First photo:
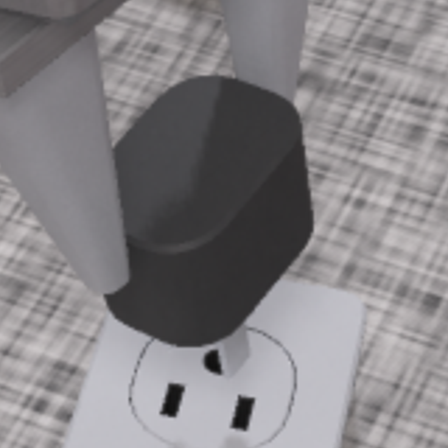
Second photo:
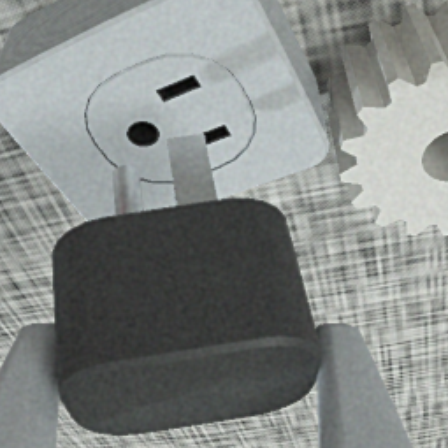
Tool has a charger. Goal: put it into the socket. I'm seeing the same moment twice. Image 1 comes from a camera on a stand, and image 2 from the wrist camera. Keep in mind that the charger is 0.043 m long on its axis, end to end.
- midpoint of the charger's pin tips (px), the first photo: (224, 333)
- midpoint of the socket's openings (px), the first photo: (213, 385)
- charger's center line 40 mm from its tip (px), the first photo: (192, 171)
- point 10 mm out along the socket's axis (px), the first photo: (216, 347)
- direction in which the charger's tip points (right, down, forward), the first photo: [0.20, 0.56, 0.80]
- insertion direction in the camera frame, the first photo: [0.02, 0.60, 0.80]
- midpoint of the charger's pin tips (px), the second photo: (158, 166)
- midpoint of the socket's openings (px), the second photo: (170, 123)
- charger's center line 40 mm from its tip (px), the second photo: (190, 375)
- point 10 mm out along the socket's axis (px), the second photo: (167, 157)
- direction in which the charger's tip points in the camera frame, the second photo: [-0.16, -0.82, 0.55]
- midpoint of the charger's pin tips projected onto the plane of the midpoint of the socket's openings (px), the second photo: (162, 122)
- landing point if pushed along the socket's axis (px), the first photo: (219, 381)
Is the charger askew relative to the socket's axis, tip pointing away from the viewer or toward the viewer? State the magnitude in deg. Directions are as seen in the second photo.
toward, 6 degrees
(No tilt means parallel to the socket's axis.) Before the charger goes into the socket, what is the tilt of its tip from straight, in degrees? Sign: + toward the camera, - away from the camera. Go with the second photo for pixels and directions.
+6°
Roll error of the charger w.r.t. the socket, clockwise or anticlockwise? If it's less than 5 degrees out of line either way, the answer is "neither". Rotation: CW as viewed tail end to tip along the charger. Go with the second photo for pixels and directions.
clockwise
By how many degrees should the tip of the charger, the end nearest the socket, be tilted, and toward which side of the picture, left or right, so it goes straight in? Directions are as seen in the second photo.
10° to the right
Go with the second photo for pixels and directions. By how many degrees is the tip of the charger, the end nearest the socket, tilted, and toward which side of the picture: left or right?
10° to the left
